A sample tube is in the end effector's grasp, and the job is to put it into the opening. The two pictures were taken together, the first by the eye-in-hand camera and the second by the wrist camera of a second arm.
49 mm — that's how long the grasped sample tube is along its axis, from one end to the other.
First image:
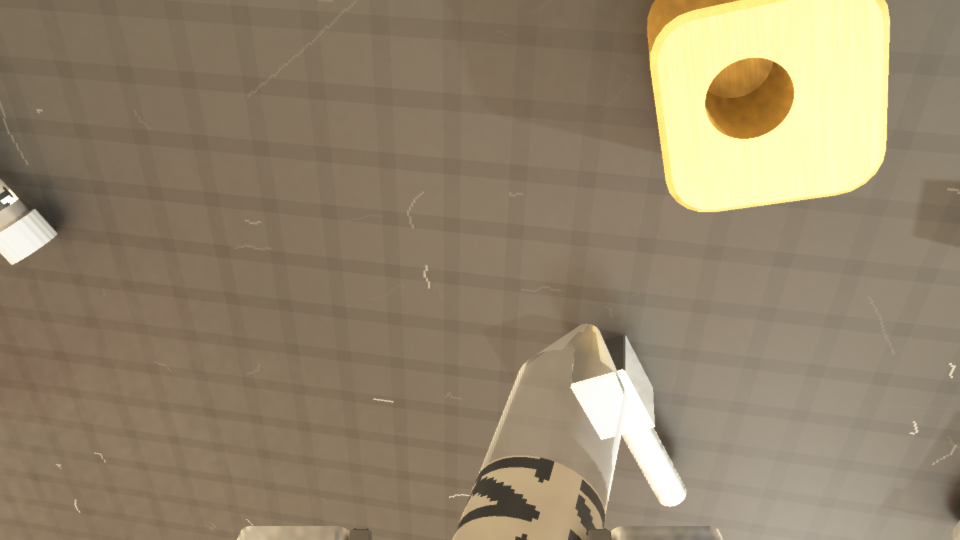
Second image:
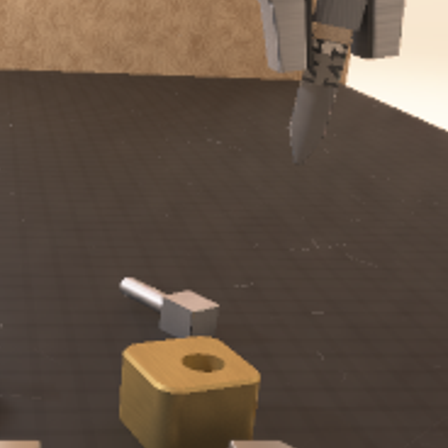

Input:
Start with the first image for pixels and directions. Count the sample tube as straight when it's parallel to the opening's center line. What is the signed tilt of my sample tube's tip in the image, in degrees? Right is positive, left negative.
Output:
7°
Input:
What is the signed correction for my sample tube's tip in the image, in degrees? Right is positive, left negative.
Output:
-7°
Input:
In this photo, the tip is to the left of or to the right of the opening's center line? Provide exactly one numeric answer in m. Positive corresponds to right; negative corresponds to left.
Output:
-0.0255
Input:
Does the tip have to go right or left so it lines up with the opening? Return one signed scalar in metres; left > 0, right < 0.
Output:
-0.0255
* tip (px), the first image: [588, 333]
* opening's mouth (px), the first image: [749, 99]
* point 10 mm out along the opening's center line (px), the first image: [757, 120]
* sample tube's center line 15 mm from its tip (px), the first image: [560, 428]
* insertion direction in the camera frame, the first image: [0.17, -0.54, 0.82]
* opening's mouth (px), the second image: [203, 362]
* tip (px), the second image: [298, 163]
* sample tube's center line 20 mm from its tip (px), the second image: [315, 97]
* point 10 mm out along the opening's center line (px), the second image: [206, 335]
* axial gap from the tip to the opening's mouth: 0.0660 m
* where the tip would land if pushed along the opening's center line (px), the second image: [270, 356]
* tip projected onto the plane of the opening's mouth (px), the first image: [603, 116]
